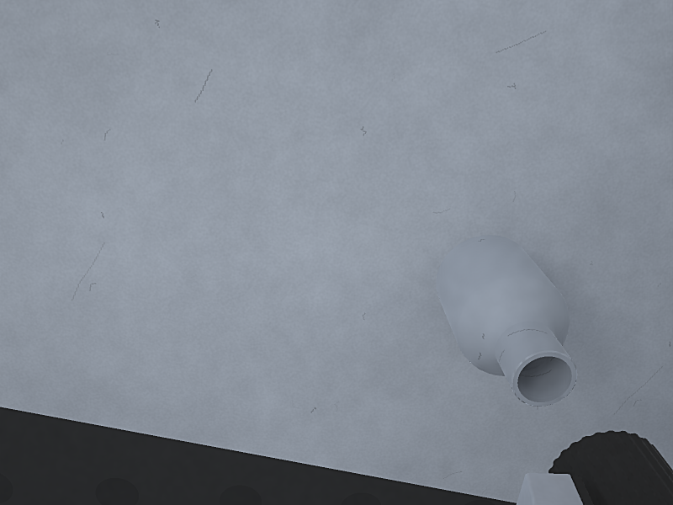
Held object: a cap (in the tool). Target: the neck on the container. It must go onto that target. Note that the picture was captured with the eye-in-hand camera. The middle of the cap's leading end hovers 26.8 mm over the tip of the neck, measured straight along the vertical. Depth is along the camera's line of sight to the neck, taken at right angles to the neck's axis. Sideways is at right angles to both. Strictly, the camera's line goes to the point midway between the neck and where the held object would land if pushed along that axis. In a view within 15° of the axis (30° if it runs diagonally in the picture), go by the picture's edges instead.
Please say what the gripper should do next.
It's lined up and straight, so push it straight on.
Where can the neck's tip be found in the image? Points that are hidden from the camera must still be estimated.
x=544, y=379
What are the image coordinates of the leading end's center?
x=603, y=477
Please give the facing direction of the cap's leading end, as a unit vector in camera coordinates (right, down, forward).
[-0.03, -0.38, 0.93]
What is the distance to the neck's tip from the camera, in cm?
12.8 cm
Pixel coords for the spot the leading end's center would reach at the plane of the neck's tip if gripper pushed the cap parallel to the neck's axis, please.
x=544, y=379
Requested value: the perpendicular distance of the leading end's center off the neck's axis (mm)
0.1
